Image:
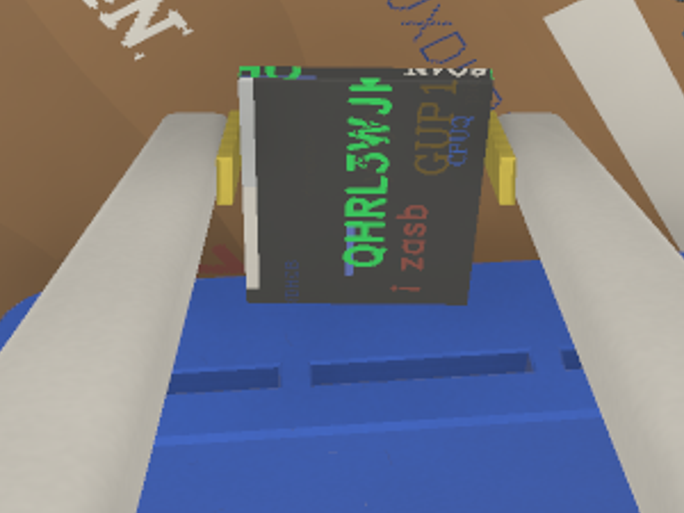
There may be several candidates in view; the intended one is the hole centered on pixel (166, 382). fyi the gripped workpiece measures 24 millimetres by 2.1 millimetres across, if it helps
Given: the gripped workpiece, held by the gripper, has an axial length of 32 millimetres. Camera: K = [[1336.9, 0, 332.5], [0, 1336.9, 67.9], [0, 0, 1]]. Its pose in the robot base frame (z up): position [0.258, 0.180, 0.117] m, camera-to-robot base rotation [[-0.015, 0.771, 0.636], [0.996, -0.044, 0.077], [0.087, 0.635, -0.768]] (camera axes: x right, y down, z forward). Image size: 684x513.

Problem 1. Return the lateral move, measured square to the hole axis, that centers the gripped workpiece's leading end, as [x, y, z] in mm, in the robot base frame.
[0.0, -21.2, 3.7]

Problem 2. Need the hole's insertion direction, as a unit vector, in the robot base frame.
[1.00, 0.00, 0.00]

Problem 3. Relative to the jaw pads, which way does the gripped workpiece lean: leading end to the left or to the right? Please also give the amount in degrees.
1 degree left

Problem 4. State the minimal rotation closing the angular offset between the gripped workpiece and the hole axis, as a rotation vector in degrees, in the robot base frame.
[0, 0, 0]

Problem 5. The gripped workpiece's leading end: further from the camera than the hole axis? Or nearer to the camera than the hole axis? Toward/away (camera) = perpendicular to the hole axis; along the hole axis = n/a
further

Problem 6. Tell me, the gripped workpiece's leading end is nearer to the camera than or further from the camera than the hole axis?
further

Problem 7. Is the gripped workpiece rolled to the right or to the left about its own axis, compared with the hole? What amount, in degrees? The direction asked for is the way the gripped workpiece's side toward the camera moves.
5 degrees left

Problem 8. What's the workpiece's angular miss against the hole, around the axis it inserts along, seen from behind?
5 degrees clockwise

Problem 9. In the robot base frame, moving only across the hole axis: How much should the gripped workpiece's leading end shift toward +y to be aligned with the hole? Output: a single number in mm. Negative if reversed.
-21.2

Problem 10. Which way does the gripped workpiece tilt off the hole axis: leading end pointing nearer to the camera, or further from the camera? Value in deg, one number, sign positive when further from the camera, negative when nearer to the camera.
0

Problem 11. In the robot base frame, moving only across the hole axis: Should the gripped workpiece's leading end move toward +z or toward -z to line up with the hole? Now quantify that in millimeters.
3.7 mm +z
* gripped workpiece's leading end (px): (356, 297)
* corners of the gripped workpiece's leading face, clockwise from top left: (247, 289), (465, 291), (467, 306), (246, 304)
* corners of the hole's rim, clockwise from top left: (54, 379), (278, 365), (279, 385), (52, 399)
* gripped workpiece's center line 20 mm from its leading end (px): (362, 165)
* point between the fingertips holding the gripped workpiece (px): (362, 131)
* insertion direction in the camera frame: [-0.02, 0.77, 0.64]
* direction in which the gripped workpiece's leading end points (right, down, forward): [-0.02, 0.77, 0.64]
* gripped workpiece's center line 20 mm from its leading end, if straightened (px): (362, 165)
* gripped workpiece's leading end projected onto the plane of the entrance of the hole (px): (355, 343)
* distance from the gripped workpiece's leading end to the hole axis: 21.5 mm
